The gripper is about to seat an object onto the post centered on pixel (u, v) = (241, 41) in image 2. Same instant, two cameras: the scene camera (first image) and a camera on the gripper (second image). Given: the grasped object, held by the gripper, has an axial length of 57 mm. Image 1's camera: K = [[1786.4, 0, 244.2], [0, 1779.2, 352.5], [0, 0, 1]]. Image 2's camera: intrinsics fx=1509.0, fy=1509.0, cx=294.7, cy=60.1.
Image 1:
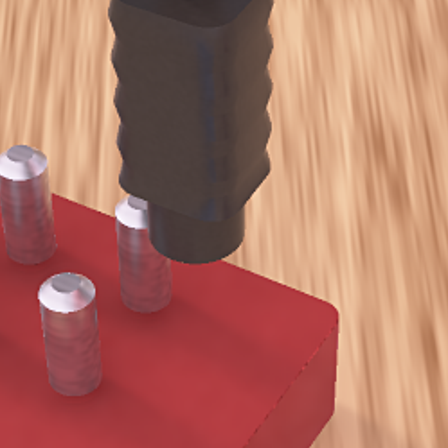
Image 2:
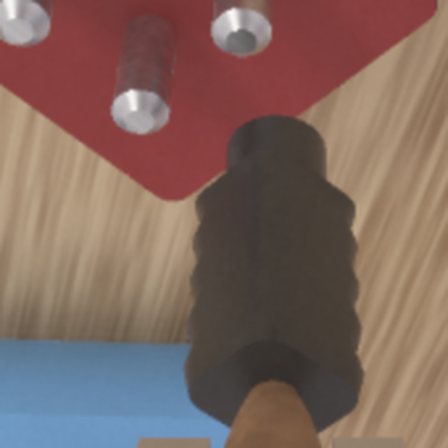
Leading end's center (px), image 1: [196, 232]
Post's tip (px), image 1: [141, 200]
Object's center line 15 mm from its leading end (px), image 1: [194, 126]
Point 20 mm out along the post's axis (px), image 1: [133, 61]
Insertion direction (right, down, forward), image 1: [0.00, 0.69, 0.73]
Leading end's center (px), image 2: [276, 151]
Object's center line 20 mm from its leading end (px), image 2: [274, 290]
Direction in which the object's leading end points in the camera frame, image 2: [0.00, -0.62, 0.79]
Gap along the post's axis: 4.2 mm
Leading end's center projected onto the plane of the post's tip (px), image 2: [276, 125]
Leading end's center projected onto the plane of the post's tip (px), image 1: [197, 260]
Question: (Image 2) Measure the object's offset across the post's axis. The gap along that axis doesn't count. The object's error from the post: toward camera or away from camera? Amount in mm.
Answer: Away from camera, 11.3 mm.
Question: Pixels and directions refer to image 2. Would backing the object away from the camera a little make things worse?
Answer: Yes
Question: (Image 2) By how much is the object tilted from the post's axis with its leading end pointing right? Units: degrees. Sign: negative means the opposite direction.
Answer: -0.1
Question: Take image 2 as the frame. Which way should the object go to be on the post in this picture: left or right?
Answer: left
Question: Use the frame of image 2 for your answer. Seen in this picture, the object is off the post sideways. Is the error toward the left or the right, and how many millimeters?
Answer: Toward the right, 4.0 mm
